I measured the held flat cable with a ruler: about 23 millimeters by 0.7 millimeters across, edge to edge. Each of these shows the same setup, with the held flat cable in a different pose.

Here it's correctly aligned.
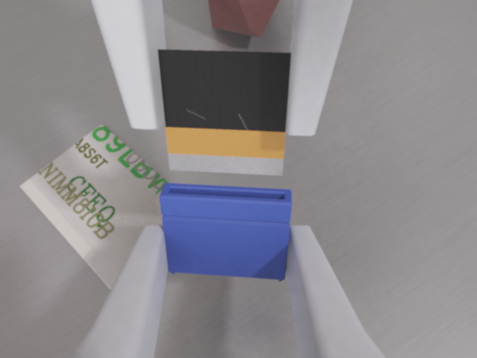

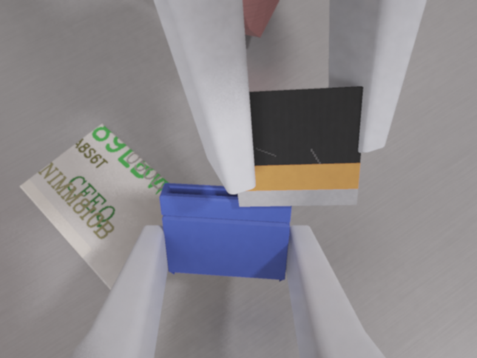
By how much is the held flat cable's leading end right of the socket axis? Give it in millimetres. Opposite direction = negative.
14.6
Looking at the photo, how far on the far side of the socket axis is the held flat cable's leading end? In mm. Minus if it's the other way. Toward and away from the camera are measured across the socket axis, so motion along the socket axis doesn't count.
-4.6
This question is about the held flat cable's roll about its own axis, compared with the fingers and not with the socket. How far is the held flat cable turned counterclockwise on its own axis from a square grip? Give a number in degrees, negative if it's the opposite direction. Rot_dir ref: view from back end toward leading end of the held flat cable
-26
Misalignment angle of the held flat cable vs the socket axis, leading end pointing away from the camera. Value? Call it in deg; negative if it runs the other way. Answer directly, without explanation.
2
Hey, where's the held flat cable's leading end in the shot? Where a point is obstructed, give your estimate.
[297, 204]

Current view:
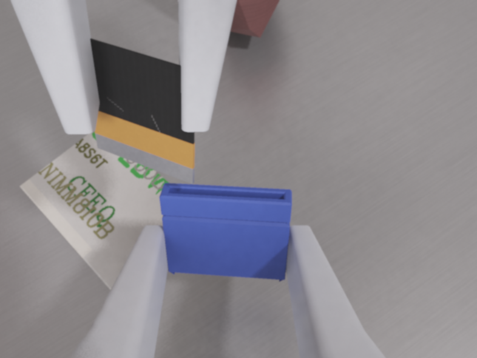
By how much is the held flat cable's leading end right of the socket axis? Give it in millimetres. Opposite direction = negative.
-16.4
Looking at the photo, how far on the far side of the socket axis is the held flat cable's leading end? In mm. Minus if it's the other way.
3.9
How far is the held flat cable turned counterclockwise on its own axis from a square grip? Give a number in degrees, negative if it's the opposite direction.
-32
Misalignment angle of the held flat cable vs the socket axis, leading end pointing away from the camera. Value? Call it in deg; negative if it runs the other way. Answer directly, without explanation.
7
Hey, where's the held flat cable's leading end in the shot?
[144, 164]

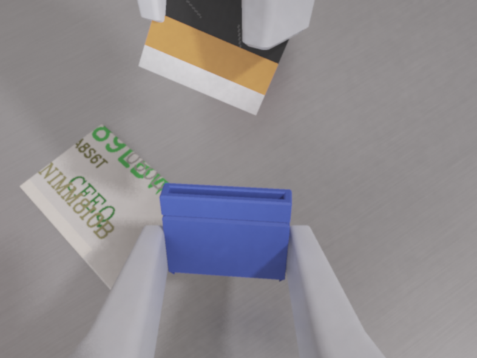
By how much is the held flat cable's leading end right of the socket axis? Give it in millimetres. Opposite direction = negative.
-4.8
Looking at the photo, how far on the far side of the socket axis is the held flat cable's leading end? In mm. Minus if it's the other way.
0.7
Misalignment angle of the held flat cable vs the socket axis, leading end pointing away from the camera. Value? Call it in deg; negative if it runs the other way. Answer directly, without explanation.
-7
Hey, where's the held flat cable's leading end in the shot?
[197, 90]

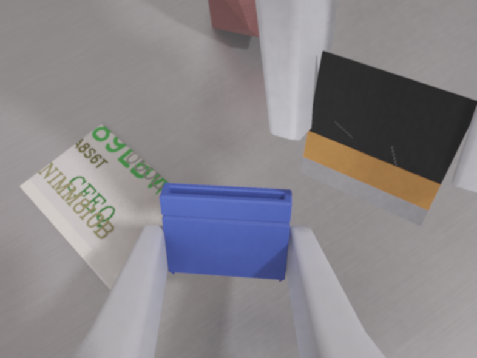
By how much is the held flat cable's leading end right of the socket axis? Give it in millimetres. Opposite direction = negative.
25.4
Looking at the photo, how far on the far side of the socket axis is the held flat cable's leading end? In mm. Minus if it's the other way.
-8.0
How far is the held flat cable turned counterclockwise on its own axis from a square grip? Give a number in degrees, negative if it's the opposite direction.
-3
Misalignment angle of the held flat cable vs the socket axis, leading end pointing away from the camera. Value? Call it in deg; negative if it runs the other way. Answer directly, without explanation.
9
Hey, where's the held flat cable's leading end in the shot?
[358, 196]

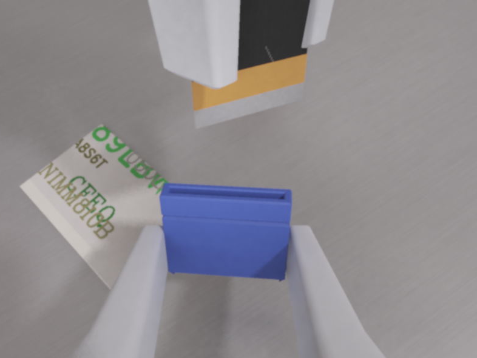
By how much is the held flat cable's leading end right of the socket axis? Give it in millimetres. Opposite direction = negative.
4.9
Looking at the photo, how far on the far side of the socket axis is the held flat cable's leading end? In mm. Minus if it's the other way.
3.5
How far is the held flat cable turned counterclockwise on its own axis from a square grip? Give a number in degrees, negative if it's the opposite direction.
-23
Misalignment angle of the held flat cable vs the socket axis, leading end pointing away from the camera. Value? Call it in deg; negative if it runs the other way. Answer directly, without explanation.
7
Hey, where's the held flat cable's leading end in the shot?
[250, 112]

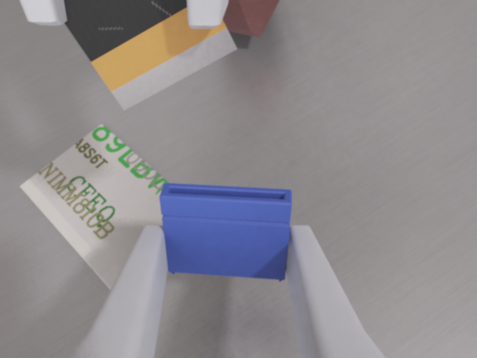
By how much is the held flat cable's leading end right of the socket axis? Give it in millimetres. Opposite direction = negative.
-7.9
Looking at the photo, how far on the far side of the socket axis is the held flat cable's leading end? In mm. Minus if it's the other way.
-0.2
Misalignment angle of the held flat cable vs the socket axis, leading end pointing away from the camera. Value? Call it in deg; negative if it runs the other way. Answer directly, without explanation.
-5
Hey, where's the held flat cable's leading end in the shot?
[179, 79]

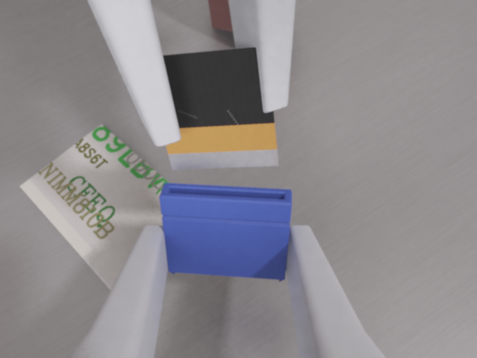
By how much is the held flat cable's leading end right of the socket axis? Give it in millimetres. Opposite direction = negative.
-0.2
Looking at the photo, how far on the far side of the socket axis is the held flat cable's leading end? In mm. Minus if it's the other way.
3.9
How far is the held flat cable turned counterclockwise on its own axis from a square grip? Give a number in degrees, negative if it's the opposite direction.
-30
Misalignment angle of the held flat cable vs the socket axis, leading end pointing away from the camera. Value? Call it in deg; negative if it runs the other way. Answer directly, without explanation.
-1
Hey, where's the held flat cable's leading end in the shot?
[224, 166]
